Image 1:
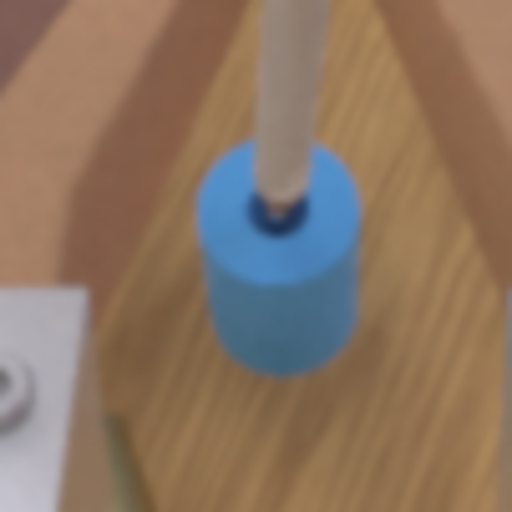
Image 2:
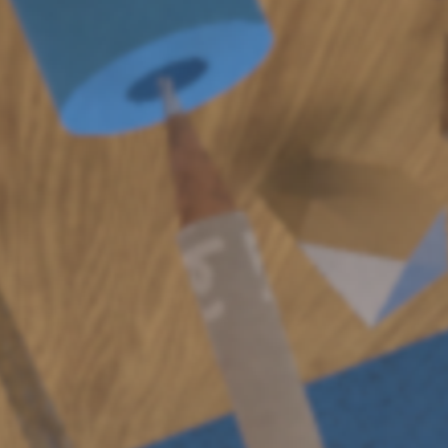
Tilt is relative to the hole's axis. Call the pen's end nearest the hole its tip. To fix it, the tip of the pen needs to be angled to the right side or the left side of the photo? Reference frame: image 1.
It needs to be angled to the right side.

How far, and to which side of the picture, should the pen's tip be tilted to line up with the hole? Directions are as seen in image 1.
4° to the right

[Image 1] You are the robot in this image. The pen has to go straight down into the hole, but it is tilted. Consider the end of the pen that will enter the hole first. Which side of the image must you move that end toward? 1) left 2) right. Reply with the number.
2

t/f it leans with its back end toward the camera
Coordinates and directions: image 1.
true

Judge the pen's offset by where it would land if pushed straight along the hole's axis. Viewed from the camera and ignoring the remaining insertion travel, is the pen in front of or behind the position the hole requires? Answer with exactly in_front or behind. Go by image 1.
in_front

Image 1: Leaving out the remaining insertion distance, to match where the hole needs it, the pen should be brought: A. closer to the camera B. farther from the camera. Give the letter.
B
